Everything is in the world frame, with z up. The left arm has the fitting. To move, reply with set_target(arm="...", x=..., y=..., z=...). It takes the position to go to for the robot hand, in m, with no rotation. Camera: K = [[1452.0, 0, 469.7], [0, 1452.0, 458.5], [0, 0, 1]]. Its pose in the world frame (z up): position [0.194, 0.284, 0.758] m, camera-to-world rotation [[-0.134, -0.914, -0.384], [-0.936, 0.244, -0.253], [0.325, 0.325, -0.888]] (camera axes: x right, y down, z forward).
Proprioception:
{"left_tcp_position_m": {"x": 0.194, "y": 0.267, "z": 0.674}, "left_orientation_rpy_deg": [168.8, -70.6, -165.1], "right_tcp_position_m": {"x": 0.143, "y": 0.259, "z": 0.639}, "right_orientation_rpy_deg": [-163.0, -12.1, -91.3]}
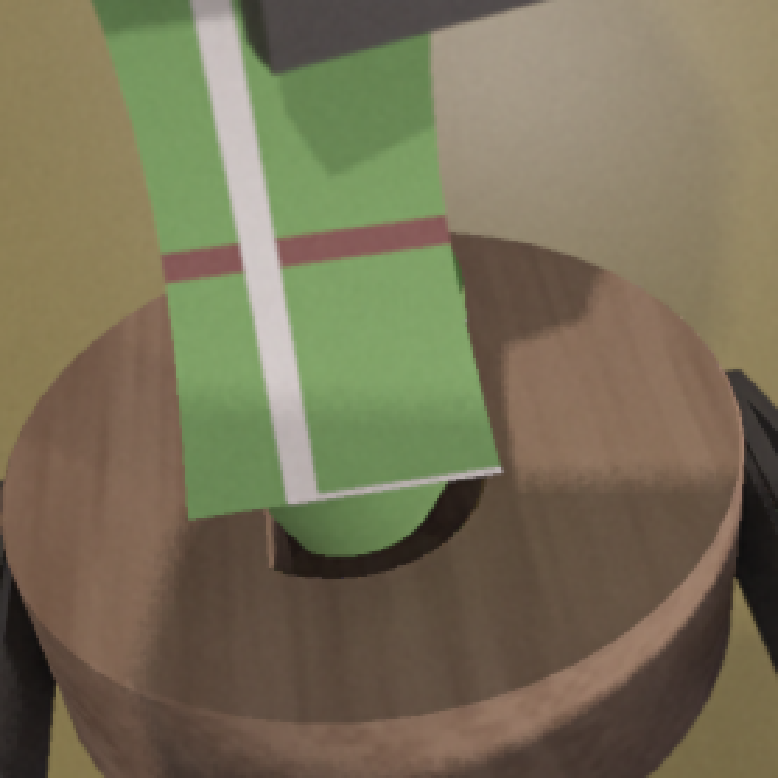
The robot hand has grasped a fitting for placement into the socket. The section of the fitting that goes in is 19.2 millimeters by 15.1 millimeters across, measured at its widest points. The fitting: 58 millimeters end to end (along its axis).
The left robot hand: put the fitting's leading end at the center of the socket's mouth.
set_target(arm="left", x=0.193, y=0.266, z=0.668)

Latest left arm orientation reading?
[168.8, -70.6, -165.1]
